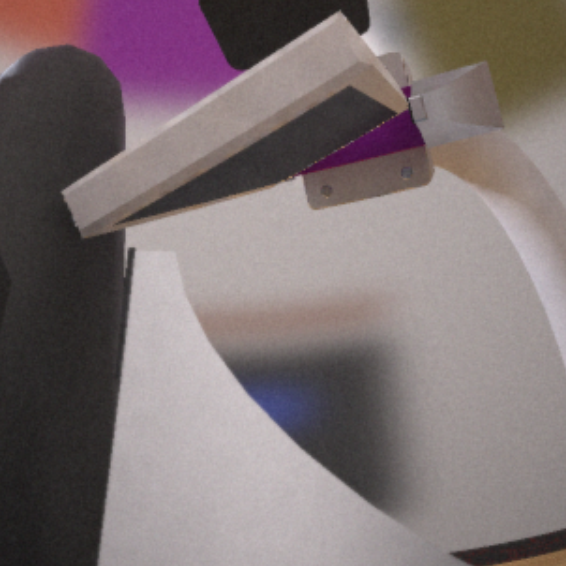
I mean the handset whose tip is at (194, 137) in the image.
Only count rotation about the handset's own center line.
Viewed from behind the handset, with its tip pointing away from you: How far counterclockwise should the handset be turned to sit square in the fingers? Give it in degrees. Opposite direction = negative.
16
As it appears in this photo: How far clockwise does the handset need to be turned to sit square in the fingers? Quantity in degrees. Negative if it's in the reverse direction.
16
